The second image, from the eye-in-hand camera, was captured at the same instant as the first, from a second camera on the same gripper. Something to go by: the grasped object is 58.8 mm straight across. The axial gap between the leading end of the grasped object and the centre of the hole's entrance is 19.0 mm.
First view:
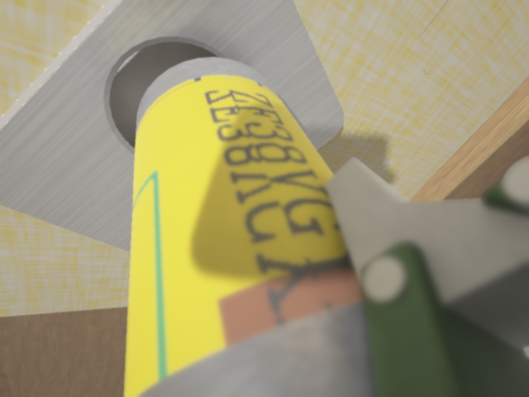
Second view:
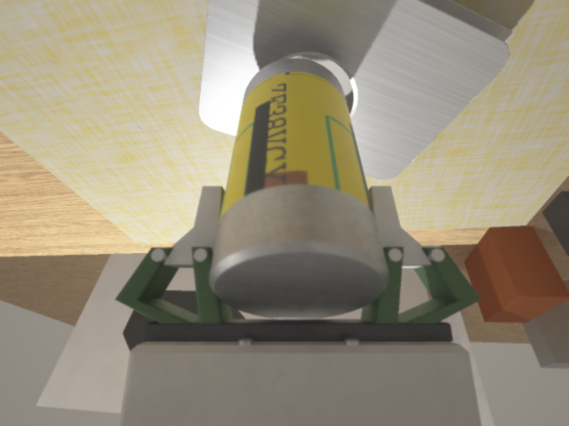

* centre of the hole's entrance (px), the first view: (184, 115)
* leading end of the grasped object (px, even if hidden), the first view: (214, 129)
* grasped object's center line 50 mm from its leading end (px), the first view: (242, 221)
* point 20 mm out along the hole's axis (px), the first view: (188, 136)
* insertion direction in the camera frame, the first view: [-0.31, -0.66, 0.69]
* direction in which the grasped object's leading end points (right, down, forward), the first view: [-0.30, -0.71, 0.64]
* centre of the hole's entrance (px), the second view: (306, 104)
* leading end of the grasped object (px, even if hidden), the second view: (293, 109)
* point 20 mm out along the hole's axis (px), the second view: (305, 123)
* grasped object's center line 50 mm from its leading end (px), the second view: (295, 169)
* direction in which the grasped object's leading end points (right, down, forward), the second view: [0.00, -0.78, 0.62]
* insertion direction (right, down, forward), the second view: [0.07, -0.80, 0.60]
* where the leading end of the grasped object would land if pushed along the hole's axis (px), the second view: (295, 91)
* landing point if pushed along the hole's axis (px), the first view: (207, 110)
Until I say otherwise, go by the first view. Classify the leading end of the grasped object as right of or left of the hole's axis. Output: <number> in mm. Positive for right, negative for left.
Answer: 11
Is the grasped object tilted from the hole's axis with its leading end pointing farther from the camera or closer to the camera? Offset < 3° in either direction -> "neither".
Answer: closer
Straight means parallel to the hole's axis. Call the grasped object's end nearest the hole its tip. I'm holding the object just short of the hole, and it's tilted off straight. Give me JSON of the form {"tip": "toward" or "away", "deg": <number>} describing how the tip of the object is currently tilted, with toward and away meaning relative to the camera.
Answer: {"tip": "toward", "deg": 4}
